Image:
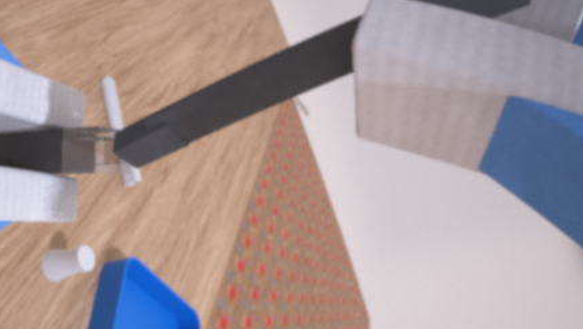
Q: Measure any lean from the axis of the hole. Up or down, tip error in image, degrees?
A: Down 20°
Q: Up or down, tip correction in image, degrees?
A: Up 20°
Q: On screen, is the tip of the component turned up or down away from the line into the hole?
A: down
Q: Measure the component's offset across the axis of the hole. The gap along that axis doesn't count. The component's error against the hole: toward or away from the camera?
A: Toward
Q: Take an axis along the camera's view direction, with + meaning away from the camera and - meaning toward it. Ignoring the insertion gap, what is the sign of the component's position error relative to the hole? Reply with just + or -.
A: -
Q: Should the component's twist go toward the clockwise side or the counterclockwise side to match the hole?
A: counterclockwise
